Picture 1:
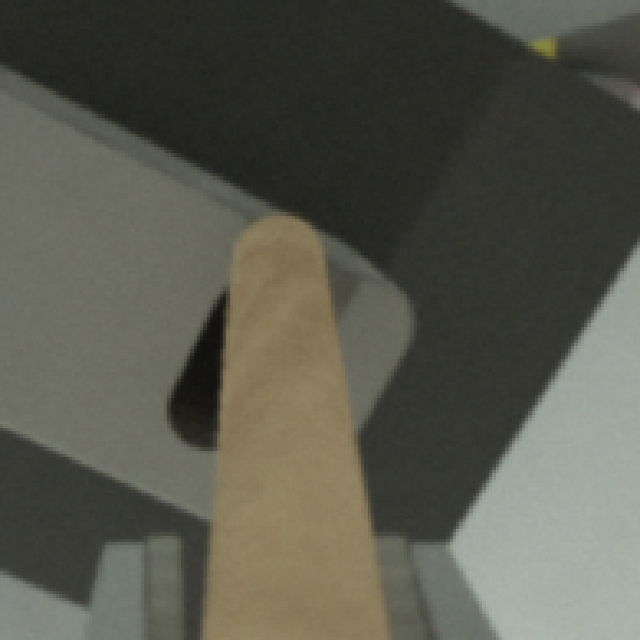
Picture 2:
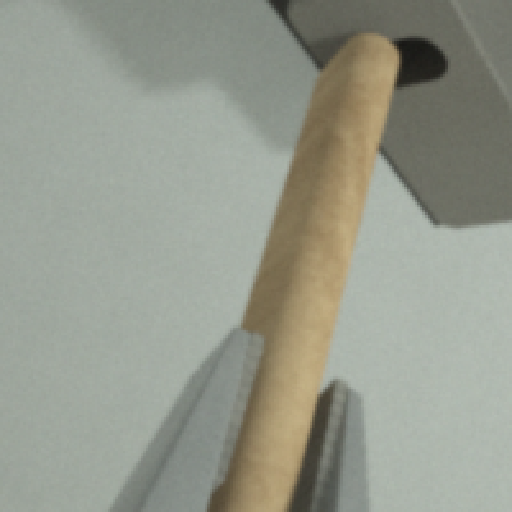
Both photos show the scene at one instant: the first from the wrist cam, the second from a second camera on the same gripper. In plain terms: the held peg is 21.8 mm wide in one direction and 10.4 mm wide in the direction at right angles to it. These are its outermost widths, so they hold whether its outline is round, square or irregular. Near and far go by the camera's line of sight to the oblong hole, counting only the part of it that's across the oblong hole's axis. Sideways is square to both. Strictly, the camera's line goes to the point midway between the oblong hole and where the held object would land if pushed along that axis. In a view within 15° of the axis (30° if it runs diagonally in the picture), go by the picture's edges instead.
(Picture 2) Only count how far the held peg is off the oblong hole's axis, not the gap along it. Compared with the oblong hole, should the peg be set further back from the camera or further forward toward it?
Further forward
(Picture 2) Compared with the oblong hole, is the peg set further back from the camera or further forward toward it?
Further back
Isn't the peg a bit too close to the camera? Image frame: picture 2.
No
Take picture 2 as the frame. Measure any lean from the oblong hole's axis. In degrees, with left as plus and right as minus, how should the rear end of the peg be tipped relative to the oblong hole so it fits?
+6°
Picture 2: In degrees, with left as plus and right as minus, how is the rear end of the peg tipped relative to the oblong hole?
-6°
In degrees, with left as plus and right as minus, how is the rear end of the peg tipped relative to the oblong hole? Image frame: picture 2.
-6°
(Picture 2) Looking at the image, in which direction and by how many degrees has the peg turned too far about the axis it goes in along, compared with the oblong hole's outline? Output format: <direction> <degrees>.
counterclockwise 25
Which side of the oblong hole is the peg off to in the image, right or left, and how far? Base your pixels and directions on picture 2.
Left, 6.3 mm
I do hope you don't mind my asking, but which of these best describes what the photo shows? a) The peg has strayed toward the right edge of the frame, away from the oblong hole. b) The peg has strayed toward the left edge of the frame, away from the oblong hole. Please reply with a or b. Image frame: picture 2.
b
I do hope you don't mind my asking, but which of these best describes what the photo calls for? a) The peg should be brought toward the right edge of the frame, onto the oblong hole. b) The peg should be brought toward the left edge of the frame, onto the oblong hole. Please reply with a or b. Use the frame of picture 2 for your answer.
a
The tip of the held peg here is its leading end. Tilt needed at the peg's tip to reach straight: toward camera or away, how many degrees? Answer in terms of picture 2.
Toward, 4°
